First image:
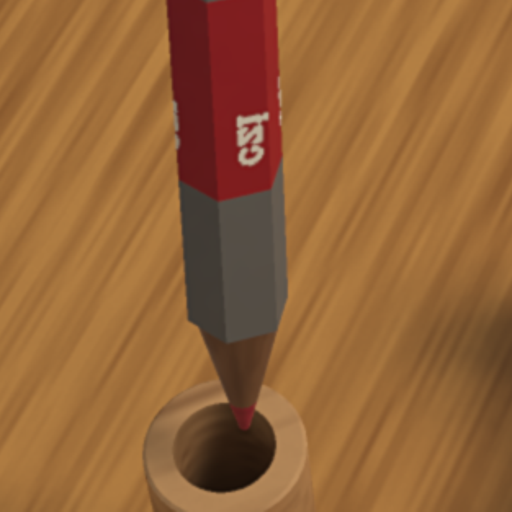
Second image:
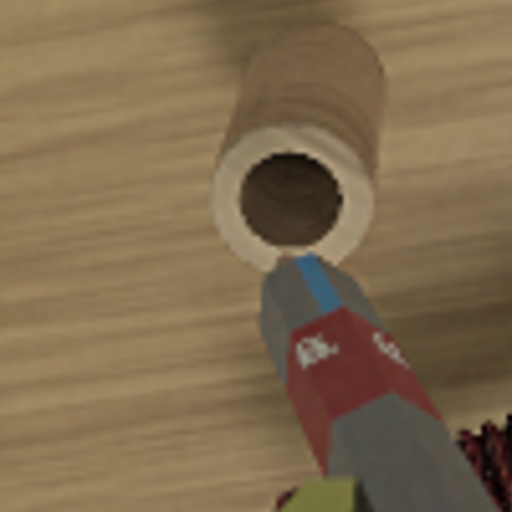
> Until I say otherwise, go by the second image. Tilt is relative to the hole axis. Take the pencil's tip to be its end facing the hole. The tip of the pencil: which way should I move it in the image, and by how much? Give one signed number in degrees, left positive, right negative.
-11°

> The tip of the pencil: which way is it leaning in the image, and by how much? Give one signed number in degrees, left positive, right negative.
11°

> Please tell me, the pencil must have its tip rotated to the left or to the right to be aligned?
To the right.

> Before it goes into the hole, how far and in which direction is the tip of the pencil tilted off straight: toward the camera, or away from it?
9° away from the camera

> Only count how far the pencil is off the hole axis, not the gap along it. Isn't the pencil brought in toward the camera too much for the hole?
No

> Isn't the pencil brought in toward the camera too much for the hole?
No
